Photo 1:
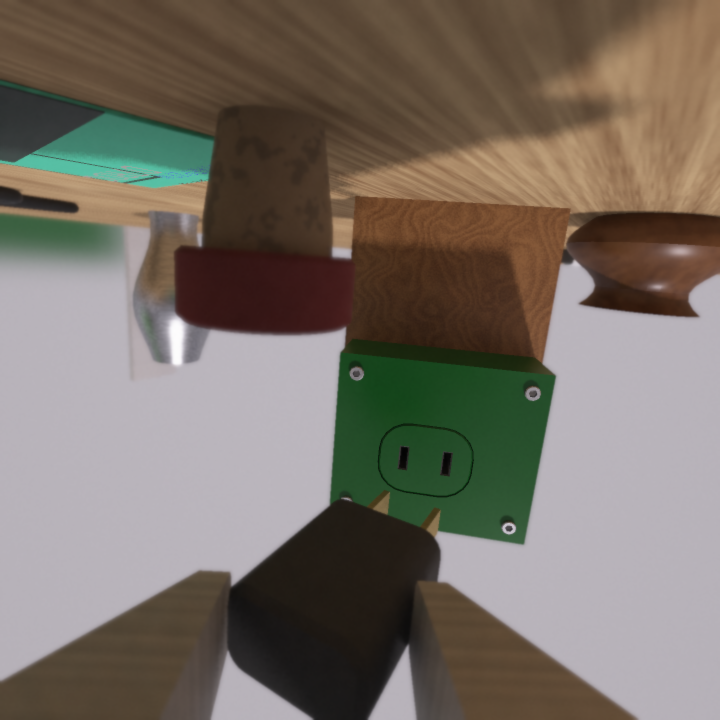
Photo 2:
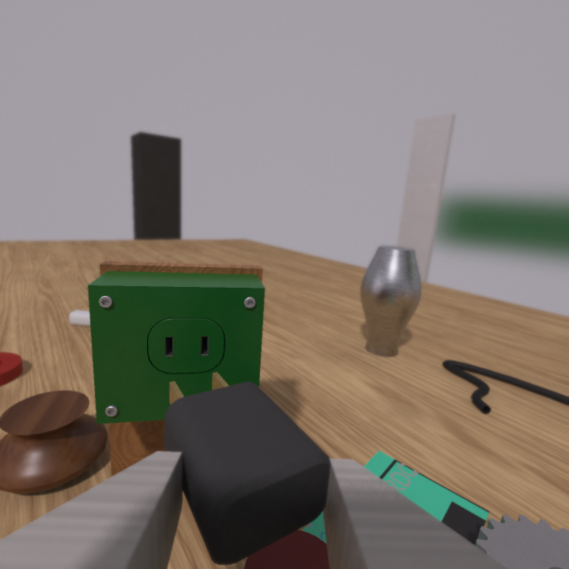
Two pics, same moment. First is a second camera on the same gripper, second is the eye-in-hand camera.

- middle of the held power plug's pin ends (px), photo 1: (410, 510)
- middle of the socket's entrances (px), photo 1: (424, 461)
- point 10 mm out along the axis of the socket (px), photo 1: (424, 476)
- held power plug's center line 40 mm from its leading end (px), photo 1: (315, 625)
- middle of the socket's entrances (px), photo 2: (186, 346)
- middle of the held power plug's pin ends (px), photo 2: (193, 386)
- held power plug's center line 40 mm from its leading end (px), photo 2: (259, 481)
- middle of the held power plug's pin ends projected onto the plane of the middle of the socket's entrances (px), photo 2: (196, 346)
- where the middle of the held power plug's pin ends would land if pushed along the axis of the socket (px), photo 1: (413, 459)
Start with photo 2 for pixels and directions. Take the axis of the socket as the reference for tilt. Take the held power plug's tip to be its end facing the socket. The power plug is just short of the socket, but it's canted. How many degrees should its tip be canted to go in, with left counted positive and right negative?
-20.4°
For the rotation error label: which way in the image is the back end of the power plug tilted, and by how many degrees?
Right, 20.4°
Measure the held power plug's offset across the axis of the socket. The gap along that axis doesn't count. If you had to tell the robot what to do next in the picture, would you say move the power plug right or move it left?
I'd say move it left.
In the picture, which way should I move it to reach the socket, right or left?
left
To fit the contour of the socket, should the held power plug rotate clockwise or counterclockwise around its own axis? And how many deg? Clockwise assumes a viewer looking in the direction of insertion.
0.0°
